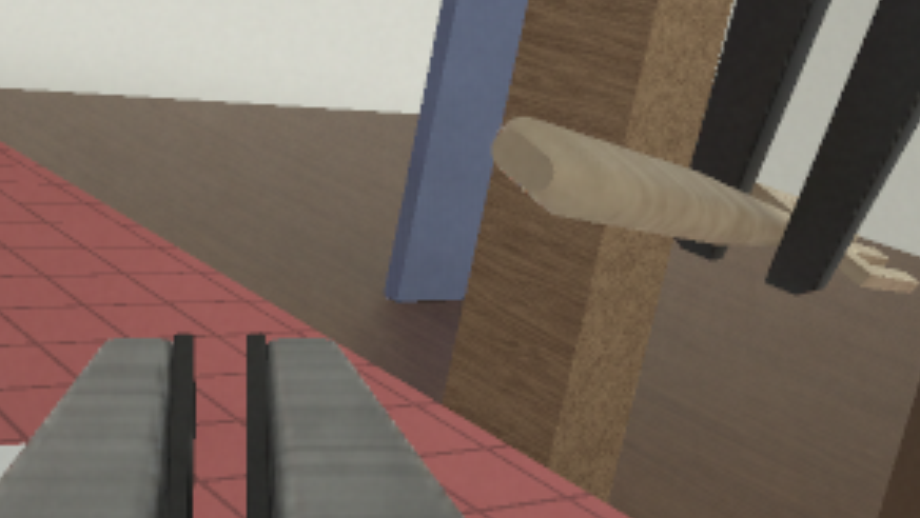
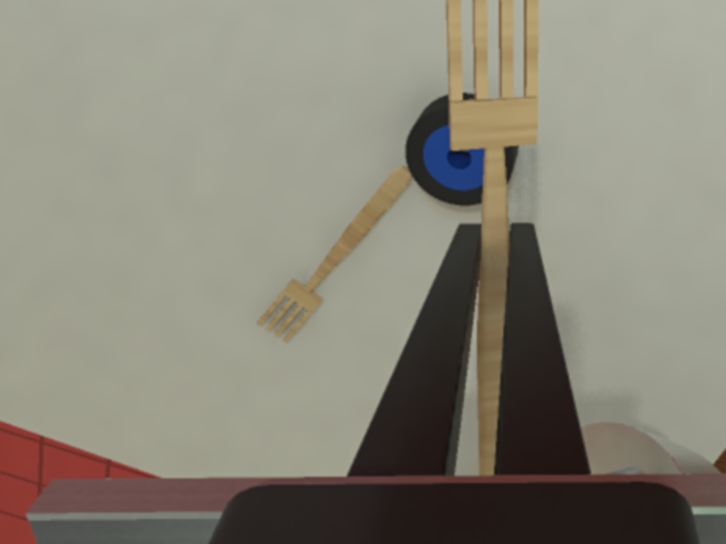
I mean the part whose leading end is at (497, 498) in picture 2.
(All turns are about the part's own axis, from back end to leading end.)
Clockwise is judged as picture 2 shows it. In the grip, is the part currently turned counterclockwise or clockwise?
Counterclockwise

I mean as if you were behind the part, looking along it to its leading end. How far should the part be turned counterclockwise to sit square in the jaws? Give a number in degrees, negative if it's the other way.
-18

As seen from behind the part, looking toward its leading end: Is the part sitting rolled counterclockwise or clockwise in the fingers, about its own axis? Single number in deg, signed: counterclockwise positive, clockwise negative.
+18

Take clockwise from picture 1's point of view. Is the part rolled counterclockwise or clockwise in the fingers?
Clockwise
